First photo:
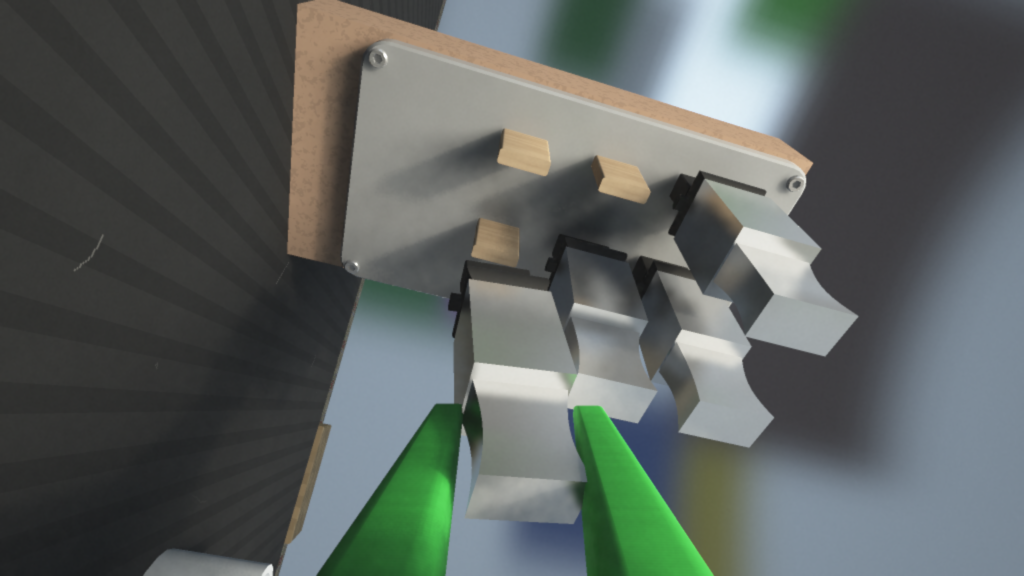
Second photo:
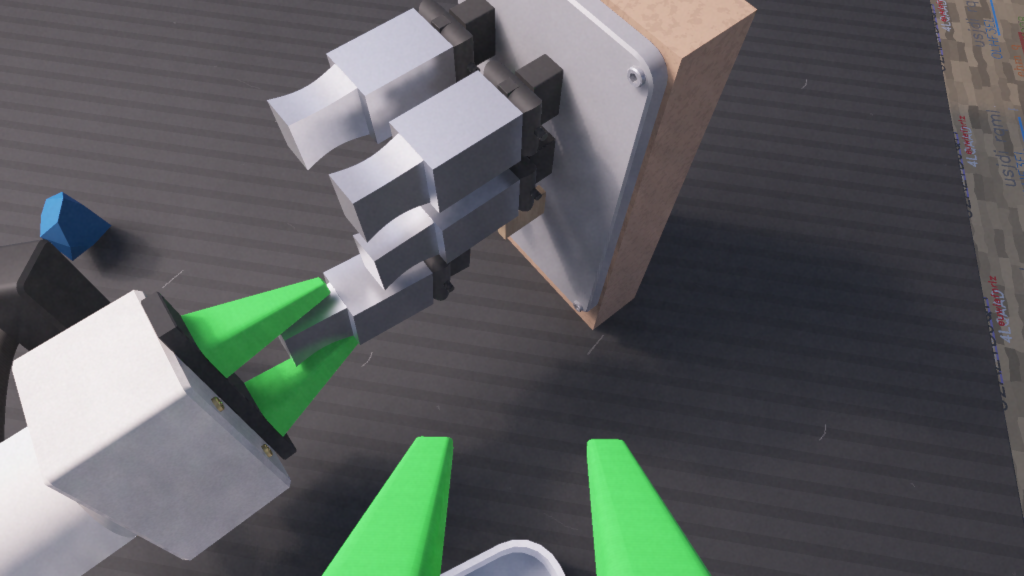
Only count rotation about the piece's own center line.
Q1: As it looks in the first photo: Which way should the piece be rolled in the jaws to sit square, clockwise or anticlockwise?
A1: Anticlockwise
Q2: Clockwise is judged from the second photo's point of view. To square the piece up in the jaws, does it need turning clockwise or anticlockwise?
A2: Anticlockwise
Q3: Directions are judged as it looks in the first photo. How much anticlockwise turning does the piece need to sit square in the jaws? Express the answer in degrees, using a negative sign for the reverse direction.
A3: +14
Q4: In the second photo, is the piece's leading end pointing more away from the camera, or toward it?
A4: Away
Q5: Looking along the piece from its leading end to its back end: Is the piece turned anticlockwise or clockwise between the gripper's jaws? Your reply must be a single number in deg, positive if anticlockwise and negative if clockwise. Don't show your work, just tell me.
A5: +14
